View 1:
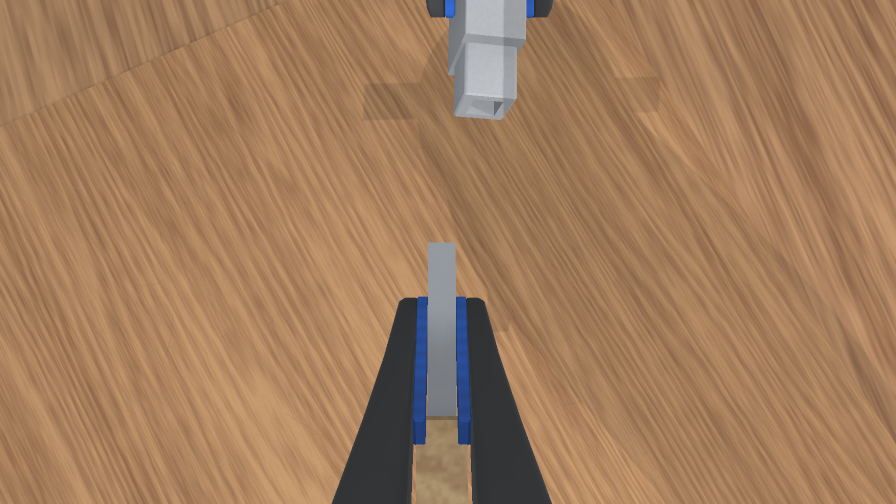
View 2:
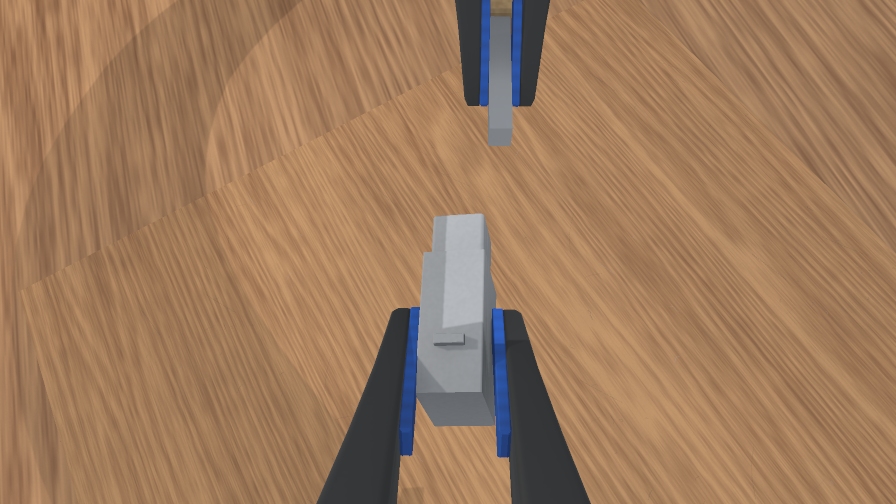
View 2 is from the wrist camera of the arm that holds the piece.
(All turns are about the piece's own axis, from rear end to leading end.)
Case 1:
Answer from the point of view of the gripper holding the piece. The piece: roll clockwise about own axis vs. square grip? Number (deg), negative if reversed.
-10
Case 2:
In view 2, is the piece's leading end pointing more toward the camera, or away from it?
Away
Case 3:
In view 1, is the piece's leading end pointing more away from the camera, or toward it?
Toward
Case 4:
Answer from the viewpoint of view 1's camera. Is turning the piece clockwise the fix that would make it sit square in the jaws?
No
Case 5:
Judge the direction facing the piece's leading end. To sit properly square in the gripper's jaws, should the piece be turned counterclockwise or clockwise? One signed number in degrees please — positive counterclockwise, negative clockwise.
10
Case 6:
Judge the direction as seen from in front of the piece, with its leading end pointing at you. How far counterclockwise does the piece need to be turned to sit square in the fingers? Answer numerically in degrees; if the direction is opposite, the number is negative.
10
